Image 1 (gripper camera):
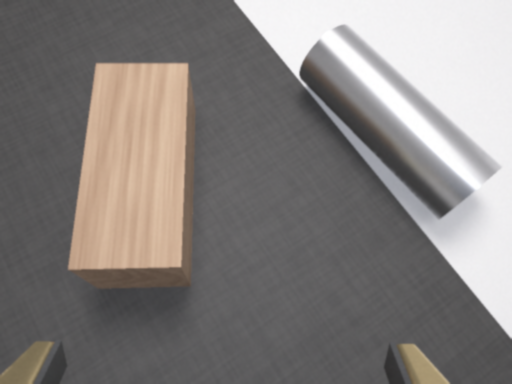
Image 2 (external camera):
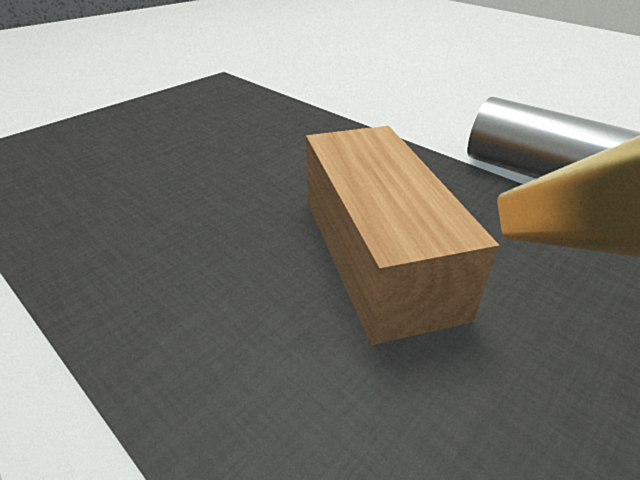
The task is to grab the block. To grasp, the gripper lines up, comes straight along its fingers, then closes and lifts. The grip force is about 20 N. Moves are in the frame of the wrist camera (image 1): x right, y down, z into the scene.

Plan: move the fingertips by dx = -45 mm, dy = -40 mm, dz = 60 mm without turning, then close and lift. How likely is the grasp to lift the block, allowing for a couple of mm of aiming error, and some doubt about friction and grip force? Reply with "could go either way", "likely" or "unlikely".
likely

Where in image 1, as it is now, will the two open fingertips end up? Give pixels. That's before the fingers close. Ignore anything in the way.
(20, 204) and (238, 208)

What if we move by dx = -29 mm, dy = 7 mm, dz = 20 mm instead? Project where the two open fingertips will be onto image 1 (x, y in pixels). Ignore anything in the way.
(4, 352) and (282, 353)

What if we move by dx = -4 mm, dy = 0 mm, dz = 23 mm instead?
(84, 327) and (355, 329)

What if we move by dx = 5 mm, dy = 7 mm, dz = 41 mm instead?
(126, 330) and (366, 332)

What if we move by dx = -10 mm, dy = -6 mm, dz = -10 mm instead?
(10, 342) and (361, 344)
